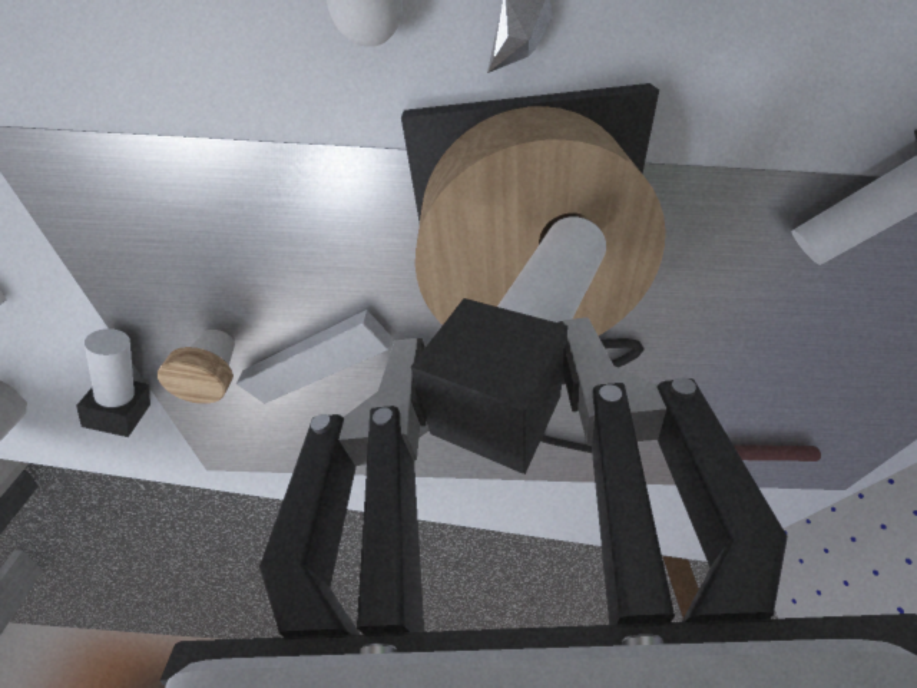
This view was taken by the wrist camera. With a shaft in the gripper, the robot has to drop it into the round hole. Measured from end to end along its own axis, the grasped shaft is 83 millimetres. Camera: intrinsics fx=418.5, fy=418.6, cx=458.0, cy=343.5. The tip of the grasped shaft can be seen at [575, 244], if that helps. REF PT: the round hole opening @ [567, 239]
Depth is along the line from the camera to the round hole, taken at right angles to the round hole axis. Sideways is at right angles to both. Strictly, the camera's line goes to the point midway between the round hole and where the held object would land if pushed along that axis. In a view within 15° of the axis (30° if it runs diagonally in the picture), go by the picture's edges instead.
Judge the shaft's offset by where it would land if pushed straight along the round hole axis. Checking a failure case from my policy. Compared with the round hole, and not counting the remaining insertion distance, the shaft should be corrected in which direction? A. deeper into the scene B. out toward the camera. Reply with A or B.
A
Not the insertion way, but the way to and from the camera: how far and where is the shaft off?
6.2 mm too close to the camera
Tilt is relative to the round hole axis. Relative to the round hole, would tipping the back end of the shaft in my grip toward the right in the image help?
Yes
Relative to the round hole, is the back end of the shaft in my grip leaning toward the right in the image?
No
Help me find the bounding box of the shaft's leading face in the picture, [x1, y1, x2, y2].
[547, 217, 606, 269]
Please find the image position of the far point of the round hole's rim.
[575, 260]
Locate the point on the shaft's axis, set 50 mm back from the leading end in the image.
[522, 335]
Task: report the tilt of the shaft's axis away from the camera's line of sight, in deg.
36°
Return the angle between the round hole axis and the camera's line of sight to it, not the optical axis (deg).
32°
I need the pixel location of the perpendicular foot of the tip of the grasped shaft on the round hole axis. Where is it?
[574, 260]
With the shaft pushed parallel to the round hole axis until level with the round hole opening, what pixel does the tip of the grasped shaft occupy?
[567, 224]
